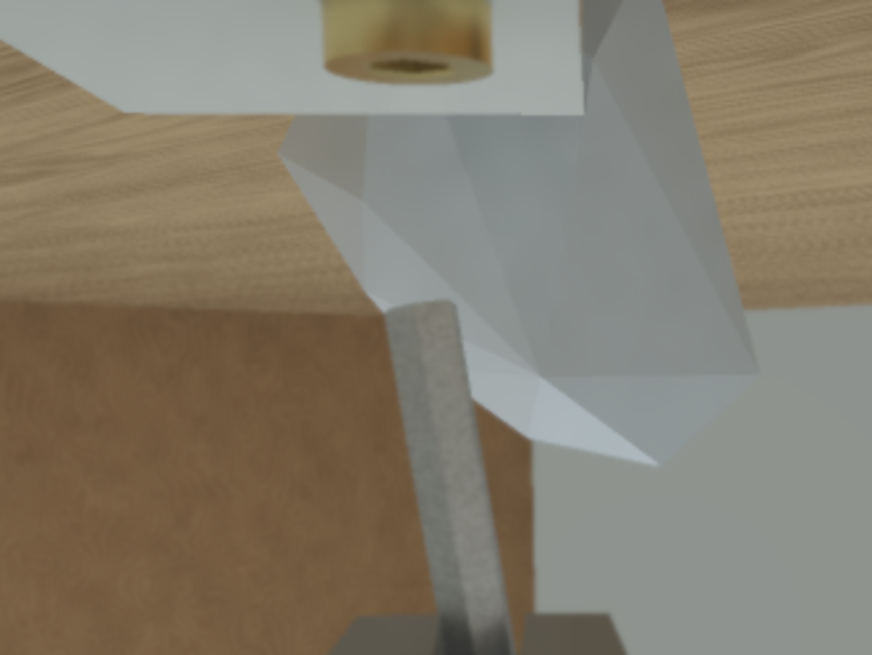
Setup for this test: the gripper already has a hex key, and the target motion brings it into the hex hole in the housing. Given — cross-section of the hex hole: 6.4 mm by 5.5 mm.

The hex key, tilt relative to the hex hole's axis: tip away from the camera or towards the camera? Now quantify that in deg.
away, 2°
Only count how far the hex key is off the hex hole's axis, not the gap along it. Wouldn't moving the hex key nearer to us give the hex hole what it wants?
Yes
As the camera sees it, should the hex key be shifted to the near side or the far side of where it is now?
the near side
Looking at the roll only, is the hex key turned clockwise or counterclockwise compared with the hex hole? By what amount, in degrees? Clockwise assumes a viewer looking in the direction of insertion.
counterclockwise, 3°
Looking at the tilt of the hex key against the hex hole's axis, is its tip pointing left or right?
left
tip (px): x=419, y=304
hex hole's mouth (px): x=409, y=69
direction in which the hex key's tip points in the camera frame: [-0.15, -0.98, -0.15]
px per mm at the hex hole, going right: 14.2
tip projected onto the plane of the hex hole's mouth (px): x=413, y=74
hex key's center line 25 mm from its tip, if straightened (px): x=428, y=637
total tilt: 9°
